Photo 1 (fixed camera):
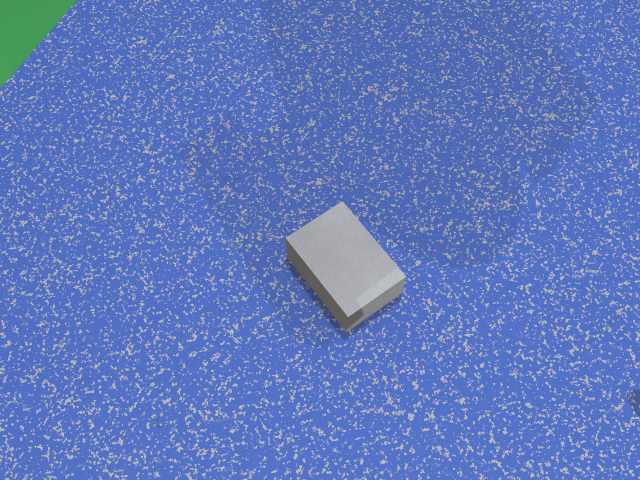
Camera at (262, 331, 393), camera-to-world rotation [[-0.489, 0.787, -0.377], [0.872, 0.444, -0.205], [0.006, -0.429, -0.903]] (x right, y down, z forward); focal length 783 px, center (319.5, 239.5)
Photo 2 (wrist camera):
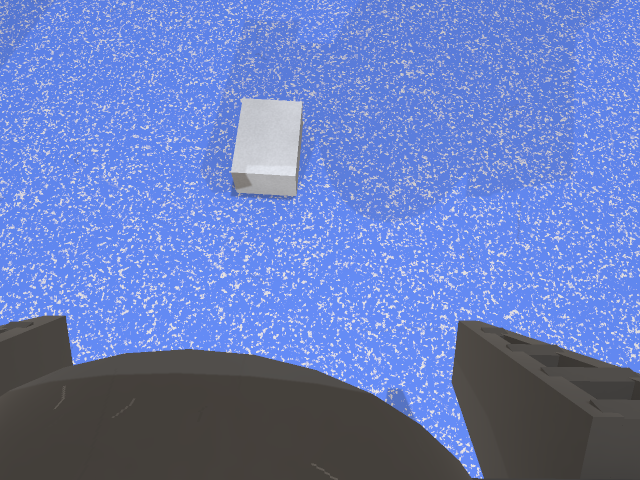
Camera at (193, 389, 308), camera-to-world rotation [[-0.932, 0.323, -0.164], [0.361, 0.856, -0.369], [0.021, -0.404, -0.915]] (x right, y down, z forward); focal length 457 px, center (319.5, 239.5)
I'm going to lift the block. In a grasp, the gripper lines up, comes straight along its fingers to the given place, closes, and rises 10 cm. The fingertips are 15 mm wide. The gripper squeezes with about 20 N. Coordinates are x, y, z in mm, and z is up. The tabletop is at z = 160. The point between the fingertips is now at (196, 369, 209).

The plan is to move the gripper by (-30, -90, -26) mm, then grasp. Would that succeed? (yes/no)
no
